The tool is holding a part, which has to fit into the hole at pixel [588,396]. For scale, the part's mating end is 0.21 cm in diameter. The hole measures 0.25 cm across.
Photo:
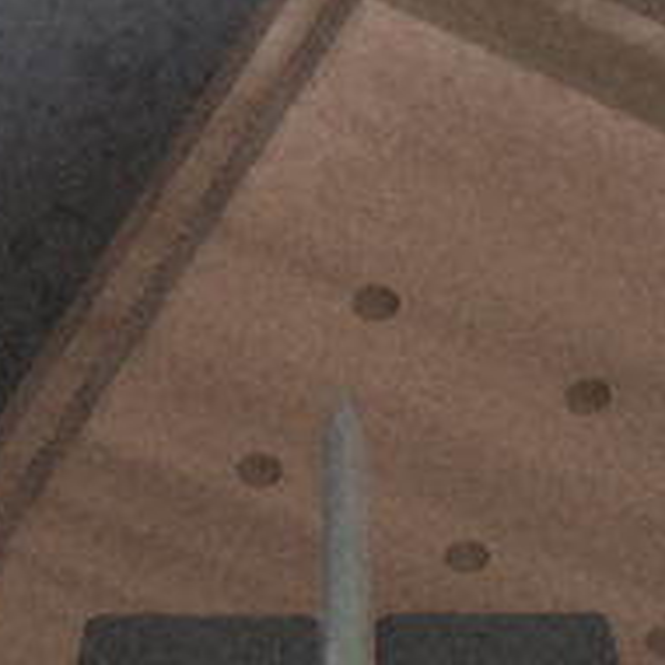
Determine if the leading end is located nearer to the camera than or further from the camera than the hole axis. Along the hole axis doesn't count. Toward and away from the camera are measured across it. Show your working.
Leading end at (341, 390), hole at (588, 396)
Gap along the axis ≈ 10.1 mm
Pushed straight in, it lands at (340, 238)
Its miss has a component of 174.7 px nearer to the camera
Scale that way ≈ 15.04 px/mm
Offset = 174.7 / 15.04 = 11.6 mm
Answer: nearer
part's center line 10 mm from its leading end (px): (344, 571)
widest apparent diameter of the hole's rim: 47 px
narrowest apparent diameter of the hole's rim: 36 px
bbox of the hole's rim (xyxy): [565, 378, 611, 414]
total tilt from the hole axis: 1°
